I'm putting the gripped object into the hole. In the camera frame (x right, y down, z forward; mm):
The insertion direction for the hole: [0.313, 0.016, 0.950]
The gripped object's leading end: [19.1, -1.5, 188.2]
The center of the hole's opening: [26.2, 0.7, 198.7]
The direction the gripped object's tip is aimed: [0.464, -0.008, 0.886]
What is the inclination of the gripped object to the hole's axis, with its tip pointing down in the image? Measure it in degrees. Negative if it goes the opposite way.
-1
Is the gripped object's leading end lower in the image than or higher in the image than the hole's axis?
higher
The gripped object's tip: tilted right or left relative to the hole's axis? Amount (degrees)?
right, 9°
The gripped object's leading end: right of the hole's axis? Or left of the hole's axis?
left
